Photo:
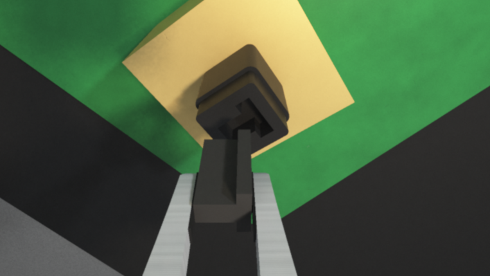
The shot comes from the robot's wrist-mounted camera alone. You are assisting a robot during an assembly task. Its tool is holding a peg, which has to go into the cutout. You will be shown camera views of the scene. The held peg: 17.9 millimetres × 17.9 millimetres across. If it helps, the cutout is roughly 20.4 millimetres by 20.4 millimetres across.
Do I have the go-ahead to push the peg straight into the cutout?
No. Swing the peg's tail end 3.0° towards the camera, pivoting on its tip. Twist it 35.3° counterclockwise, as seen from its tail end. Move the peg 6.1 mm right and 1.2 mm away from the camera. Then slide it straight in.
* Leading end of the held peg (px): [227, 147]
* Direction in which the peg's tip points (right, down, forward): [-0.02, -0.57, 0.82]
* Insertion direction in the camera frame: [-0.02, -0.53, 0.85]
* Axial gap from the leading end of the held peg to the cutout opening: 18.9 mm
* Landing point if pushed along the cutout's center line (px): [229, 122]
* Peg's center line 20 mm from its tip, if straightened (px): [224, 182]
